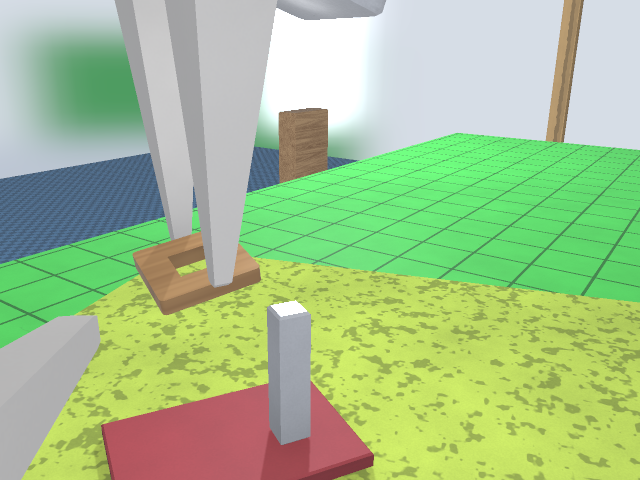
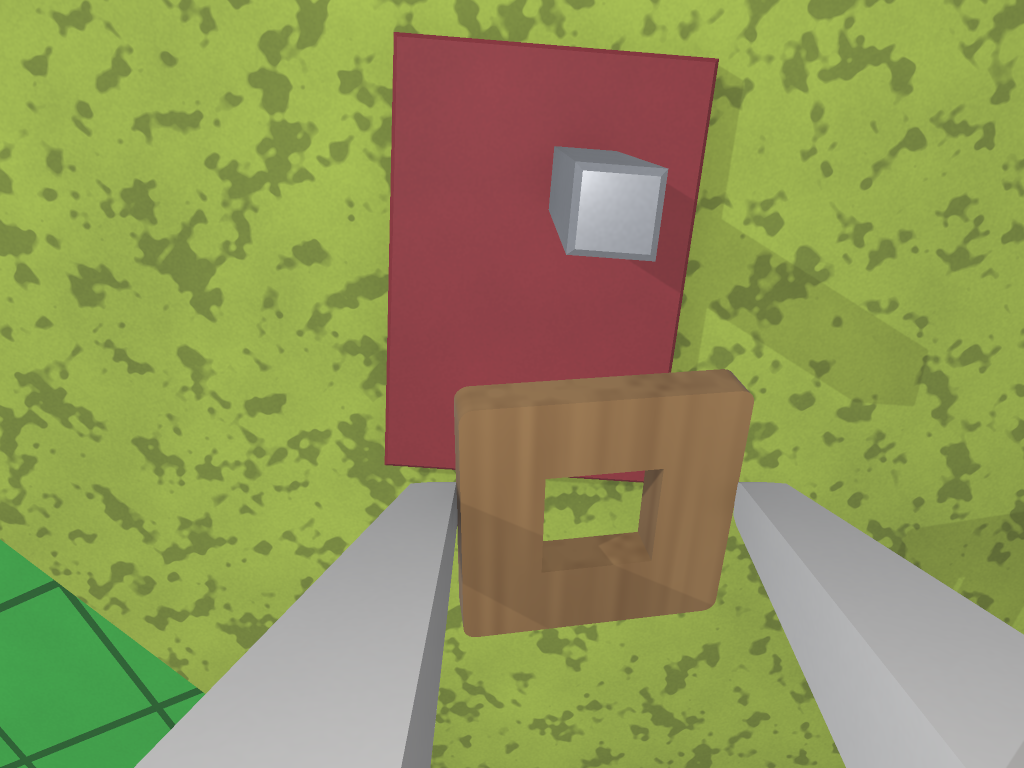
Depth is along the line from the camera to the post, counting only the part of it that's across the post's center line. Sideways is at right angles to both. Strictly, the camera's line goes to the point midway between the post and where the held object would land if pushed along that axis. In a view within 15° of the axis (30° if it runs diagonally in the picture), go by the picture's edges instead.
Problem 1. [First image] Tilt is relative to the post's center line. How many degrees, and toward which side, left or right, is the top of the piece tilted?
5 degrees, left

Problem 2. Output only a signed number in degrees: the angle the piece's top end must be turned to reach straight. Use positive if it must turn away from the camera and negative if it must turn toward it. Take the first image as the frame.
12

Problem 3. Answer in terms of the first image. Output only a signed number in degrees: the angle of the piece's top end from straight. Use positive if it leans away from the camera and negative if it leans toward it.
-12

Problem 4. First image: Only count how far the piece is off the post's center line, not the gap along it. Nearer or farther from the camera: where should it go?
farther

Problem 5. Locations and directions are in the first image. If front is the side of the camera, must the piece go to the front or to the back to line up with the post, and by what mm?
To the back, 8.2 mm.

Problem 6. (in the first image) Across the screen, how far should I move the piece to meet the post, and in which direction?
31.5 mm to the right

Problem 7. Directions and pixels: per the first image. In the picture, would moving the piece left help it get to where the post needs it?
No

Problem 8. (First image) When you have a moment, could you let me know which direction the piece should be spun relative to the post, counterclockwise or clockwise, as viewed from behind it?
Clockwise

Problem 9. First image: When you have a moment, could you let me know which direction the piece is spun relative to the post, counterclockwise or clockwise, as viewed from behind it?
Counterclockwise
